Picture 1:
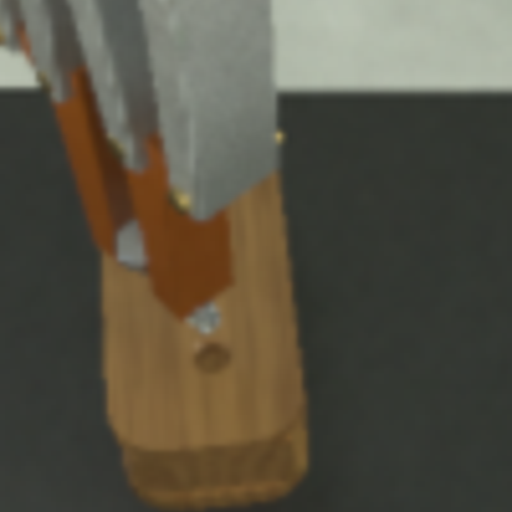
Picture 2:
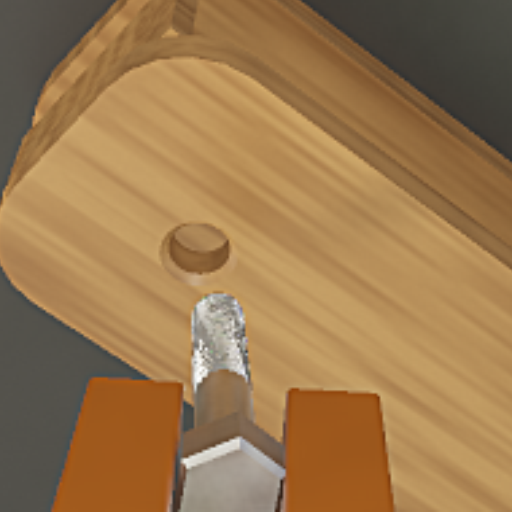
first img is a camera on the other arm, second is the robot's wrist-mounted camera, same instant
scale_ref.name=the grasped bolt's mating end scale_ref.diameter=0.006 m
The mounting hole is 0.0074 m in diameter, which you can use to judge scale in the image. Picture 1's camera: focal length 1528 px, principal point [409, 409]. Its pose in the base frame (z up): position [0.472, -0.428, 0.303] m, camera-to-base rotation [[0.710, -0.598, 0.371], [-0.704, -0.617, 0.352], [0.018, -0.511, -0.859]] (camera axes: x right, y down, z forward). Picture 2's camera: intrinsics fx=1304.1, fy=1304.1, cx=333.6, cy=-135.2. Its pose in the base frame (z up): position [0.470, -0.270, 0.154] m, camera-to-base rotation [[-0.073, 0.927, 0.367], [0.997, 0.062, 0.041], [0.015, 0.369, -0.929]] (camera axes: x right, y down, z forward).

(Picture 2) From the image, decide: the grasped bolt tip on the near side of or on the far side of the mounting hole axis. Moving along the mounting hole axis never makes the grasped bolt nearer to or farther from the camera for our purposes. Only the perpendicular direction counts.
far side
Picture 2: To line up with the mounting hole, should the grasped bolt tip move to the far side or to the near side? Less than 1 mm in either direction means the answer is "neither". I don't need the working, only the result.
near side
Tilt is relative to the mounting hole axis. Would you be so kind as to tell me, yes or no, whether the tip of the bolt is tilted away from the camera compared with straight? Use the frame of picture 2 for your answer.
Yes
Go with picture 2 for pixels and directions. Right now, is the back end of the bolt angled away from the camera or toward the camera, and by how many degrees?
Toward the camera, 17 degrees
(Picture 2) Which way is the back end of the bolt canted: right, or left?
It's canted right.
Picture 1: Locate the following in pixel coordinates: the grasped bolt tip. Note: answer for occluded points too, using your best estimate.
[207, 320]
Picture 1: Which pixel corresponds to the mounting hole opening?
[211, 355]
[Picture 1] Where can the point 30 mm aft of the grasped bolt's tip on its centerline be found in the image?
[151, 255]
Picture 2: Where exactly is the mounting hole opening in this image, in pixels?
[198, 254]
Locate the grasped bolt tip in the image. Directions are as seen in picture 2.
[217, 316]
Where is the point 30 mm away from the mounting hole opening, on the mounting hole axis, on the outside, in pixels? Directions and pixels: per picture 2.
[173, 453]
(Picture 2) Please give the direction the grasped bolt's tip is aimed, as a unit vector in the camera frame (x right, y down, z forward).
[-0.12, -0.09, 0.99]
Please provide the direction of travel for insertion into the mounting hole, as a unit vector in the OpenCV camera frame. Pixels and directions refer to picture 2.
[-0.02, -0.37, 0.93]
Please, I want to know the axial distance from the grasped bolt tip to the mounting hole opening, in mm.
7.8 mm
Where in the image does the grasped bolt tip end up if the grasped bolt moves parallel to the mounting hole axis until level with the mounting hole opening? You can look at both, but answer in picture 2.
[222, 270]
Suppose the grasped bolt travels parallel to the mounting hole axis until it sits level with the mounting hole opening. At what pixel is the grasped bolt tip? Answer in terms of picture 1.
[211, 340]
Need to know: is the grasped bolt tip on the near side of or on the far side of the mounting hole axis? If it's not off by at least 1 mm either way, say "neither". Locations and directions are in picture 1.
far side
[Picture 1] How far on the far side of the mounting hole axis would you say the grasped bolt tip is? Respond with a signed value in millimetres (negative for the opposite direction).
3.6
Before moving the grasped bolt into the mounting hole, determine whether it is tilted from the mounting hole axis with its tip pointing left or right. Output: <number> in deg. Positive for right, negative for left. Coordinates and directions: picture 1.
17
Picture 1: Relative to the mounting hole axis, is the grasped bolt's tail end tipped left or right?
left
